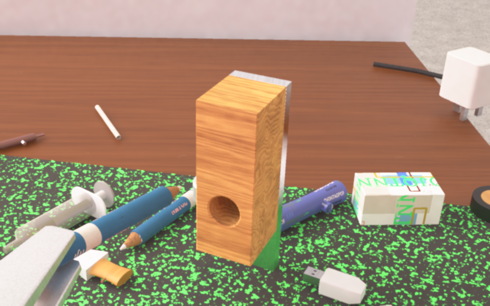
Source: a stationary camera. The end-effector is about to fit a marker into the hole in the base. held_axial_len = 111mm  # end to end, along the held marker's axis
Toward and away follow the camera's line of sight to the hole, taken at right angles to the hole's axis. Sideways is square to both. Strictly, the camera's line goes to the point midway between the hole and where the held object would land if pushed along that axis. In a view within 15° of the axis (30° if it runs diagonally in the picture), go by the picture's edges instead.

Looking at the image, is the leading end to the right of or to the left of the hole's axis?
left

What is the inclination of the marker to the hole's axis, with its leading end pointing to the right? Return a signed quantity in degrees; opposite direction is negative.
10
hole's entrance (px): (223,212)
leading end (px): (181,187)
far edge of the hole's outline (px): (214,220)
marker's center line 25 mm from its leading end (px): (152,202)
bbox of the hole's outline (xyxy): [208, 196, 239, 226]
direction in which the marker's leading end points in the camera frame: [0.52, -0.28, 0.81]
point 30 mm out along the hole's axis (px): (198,240)
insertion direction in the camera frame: [0.41, -0.42, 0.81]
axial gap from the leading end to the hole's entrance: 5.5 mm
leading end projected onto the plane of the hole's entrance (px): (185,182)
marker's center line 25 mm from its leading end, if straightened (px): (157,209)
